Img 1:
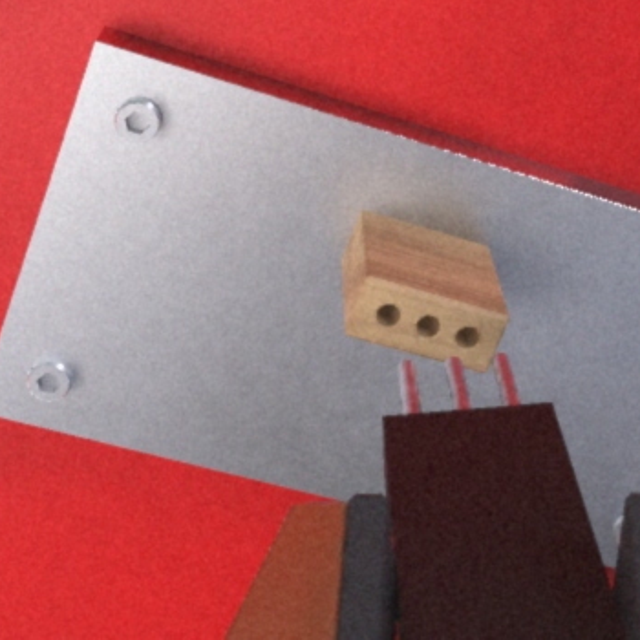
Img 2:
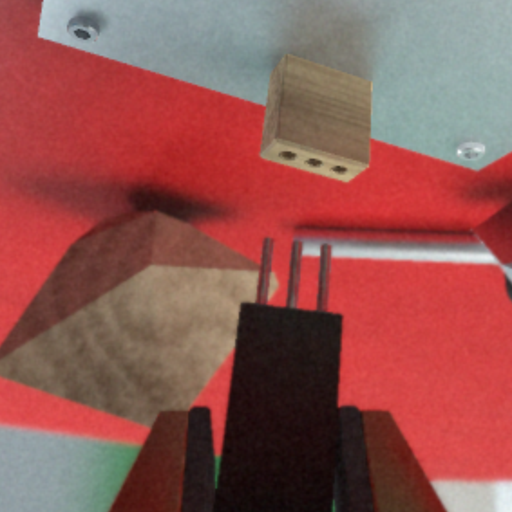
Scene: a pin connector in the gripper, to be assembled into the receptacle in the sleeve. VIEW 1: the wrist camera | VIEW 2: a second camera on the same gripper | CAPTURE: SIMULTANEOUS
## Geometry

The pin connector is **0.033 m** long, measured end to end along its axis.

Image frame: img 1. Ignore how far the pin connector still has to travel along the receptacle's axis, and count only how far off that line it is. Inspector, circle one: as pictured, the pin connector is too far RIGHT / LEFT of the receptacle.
Right
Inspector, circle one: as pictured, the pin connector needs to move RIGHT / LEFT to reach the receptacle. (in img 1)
Left
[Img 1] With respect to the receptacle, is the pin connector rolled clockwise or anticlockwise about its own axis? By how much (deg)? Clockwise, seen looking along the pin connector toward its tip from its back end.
Anticlockwise, 22°
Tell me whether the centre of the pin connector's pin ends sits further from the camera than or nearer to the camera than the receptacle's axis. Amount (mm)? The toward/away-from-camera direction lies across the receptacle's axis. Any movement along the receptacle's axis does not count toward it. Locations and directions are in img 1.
Nearer, 2.4 mm
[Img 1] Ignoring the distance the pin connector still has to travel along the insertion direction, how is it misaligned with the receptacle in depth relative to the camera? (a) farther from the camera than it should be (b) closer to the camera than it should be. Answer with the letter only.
b
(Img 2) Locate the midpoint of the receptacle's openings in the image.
(313, 163)
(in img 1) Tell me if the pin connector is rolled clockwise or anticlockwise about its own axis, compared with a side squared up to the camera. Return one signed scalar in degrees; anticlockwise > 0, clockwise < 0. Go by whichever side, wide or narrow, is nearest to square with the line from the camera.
-9
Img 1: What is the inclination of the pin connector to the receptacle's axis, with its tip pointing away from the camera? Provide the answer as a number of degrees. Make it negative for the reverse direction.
-1
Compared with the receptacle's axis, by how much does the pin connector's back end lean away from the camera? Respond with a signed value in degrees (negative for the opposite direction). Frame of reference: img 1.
1
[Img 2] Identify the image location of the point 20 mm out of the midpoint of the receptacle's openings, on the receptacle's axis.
(300, 325)
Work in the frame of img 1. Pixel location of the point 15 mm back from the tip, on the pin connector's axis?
(480, 500)
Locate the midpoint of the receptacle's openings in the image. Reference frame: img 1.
(428, 328)
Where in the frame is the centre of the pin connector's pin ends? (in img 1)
(453, 364)
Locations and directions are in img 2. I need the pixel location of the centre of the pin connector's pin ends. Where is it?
(297, 242)
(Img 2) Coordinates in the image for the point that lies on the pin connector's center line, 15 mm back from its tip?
(285, 371)
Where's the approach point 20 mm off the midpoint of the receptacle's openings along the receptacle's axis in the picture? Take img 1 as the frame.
(455, 486)
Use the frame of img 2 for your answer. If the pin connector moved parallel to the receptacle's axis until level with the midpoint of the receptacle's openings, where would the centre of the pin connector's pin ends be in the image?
(304, 171)
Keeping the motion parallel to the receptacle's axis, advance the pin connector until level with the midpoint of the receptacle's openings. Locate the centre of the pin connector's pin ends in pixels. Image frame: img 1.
(440, 299)
